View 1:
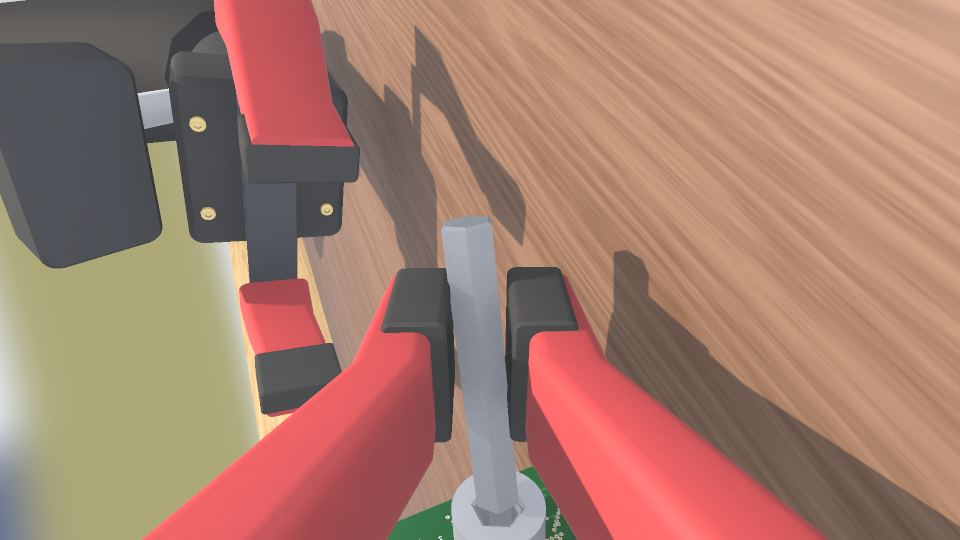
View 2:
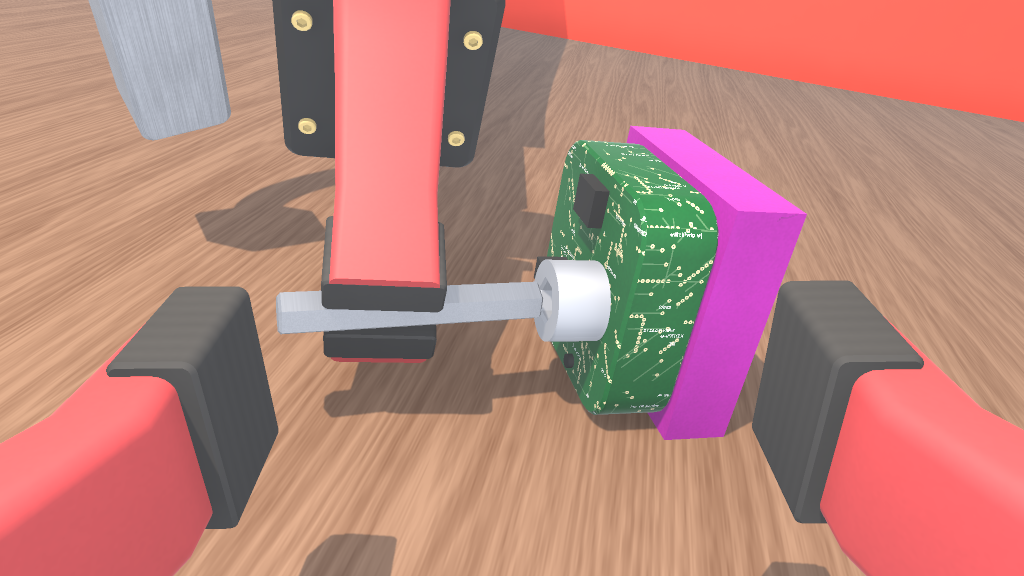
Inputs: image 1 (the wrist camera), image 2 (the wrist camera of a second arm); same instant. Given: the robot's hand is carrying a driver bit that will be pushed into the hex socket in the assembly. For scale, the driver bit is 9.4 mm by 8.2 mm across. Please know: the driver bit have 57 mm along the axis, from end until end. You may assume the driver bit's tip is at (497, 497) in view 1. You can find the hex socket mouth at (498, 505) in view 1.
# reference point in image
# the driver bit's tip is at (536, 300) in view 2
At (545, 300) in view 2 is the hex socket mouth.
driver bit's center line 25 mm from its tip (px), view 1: (485, 390)
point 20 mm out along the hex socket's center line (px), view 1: (495, 429)
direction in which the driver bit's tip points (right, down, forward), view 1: [0.10, 0.94, 0.32]
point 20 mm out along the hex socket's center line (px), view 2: (460, 300)
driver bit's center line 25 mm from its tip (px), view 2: (431, 305)
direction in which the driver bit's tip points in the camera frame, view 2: [0.93, -0.04, 0.38]
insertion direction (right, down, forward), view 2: [0.96, 0.01, 0.27]
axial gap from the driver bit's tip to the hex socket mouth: 2.2 mm
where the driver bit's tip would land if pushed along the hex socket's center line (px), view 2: (545, 300)
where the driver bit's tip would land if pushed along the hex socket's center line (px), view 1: (498, 505)
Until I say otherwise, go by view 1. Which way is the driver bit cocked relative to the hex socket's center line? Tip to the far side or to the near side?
near side
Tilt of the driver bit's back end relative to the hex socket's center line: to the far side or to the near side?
far side
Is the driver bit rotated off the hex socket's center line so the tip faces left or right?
right
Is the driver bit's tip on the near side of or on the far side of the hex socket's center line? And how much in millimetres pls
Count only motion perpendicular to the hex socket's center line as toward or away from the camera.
near side, 0.1 mm
